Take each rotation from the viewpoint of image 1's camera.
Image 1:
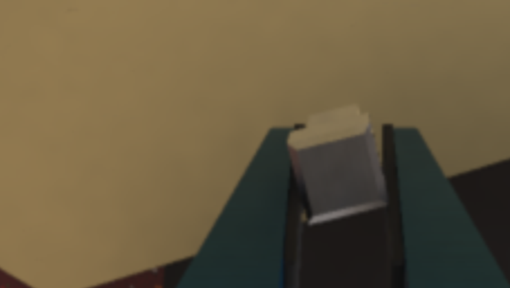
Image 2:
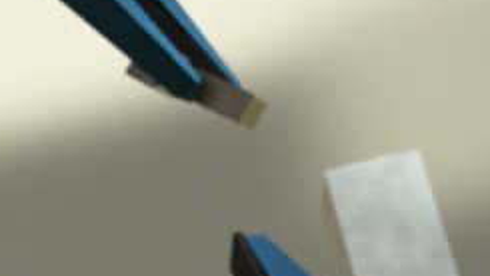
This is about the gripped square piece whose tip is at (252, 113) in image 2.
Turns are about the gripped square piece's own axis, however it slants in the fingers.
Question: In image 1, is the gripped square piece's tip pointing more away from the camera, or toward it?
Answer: away
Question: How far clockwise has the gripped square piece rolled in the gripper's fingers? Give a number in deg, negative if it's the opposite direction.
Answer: -14
